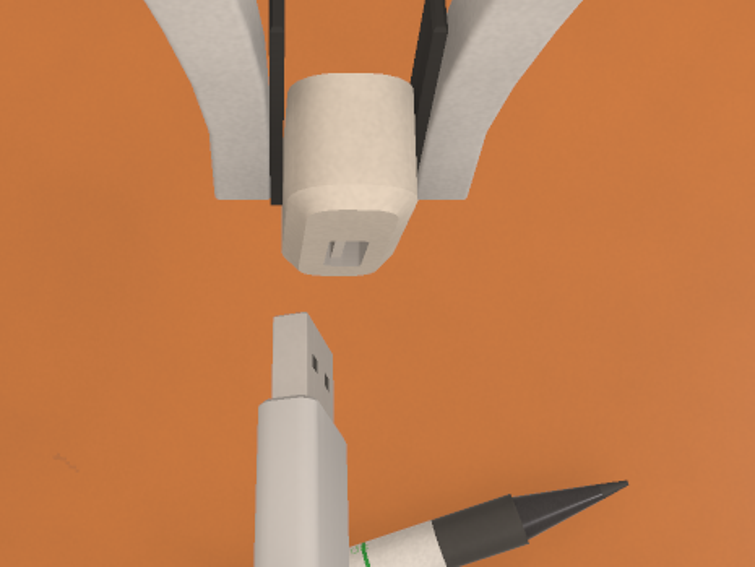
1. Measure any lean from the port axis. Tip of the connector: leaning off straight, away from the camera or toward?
Away

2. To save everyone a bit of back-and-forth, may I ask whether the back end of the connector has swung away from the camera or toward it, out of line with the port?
Toward

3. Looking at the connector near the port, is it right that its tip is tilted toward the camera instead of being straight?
No

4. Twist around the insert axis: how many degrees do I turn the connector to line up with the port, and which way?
20°, clockwise

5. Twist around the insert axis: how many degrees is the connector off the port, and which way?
20°, counterclockwise

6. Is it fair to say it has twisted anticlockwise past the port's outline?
Yes

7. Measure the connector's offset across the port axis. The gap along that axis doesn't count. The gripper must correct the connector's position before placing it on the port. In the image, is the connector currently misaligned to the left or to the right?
To the left

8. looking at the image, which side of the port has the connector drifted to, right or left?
left
